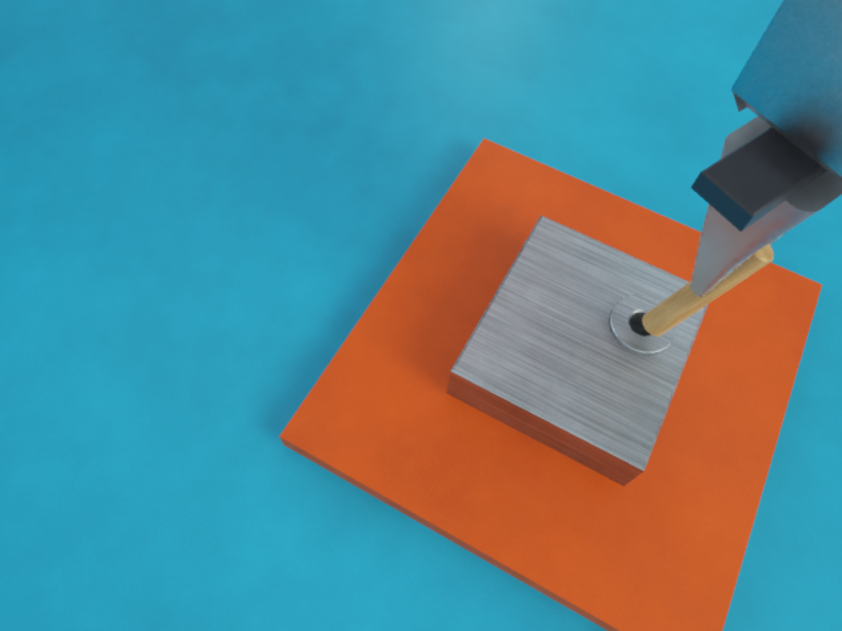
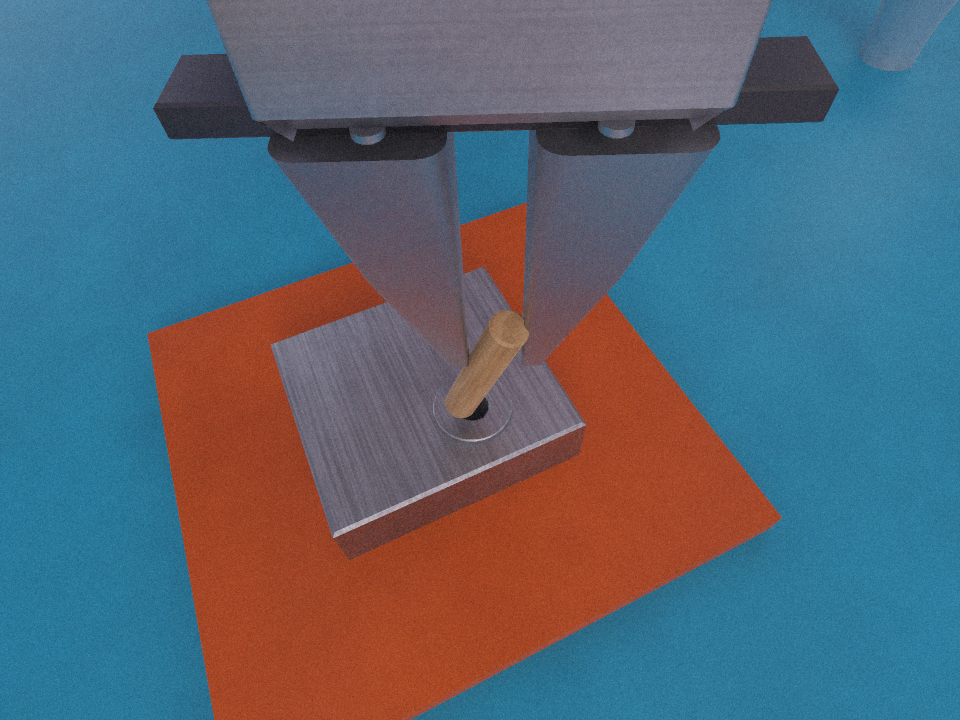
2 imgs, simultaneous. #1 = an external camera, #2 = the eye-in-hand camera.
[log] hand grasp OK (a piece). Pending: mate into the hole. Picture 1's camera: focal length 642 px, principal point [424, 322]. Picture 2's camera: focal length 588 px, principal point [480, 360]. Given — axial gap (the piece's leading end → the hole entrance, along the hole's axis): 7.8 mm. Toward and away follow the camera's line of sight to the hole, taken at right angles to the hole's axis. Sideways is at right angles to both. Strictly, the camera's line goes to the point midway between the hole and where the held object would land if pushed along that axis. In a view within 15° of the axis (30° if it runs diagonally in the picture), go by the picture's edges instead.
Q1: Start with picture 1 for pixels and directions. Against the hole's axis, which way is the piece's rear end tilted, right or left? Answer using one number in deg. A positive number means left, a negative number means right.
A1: -13

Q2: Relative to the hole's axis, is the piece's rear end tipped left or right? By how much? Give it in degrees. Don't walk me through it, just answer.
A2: Right, 13°

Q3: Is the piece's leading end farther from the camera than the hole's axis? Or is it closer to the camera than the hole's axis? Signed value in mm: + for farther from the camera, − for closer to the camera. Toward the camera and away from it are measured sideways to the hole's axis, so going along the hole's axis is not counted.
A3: -4.3

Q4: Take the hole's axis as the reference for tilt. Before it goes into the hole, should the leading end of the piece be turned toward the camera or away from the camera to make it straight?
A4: away
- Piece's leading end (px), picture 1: [651, 325]
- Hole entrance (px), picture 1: [643, 322]
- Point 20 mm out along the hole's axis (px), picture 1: [662, 296]
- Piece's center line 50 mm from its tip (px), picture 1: [758, 251]
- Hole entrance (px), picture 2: [472, 404]
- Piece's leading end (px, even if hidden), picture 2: [460, 403]
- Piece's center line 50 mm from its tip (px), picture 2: [507, 330]
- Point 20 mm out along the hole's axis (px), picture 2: [469, 370]
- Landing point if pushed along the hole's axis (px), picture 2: [461, 416]
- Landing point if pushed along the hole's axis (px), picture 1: [644, 335]
